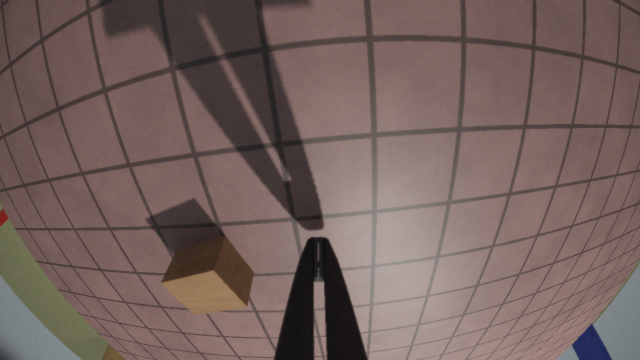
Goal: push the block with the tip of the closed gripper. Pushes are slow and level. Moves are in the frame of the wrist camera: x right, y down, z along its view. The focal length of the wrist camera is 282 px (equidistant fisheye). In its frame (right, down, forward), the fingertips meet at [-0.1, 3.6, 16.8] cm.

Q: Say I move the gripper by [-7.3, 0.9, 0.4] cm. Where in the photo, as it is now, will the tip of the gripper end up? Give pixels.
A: [206, 248]

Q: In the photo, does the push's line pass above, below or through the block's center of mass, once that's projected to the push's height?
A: Above it

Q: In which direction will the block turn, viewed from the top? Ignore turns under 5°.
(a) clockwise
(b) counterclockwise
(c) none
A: b
